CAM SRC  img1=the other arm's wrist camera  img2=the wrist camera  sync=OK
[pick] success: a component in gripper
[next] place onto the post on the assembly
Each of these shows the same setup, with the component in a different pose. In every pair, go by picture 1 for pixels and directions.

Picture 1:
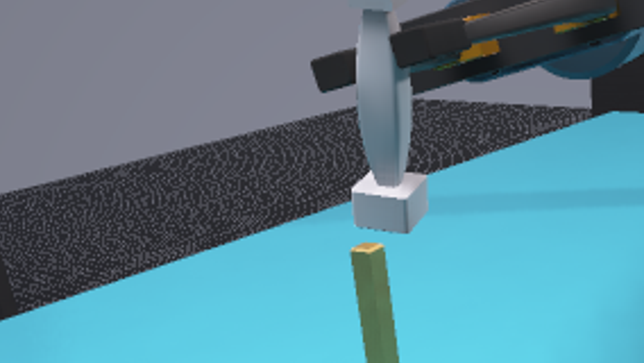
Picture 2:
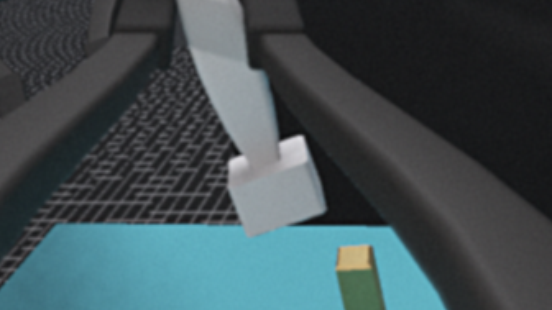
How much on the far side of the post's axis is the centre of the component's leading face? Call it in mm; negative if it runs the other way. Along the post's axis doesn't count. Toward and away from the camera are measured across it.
-7.9
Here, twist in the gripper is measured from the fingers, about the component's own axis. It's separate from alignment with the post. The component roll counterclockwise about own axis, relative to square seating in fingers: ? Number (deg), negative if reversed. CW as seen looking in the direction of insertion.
-3
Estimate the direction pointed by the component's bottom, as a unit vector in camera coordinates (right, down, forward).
[-0.01, 0.83, 0.56]

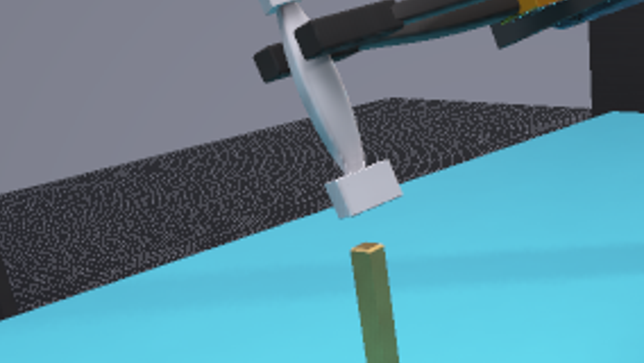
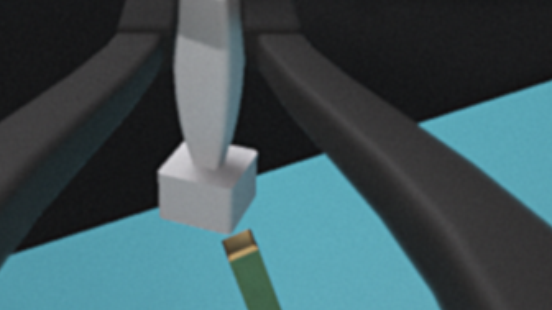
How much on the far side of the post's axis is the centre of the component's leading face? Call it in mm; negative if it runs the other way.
-1.7
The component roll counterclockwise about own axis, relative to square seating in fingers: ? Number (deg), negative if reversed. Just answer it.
-22
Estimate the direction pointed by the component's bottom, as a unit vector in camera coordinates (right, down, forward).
[0.36, 0.90, 0.24]
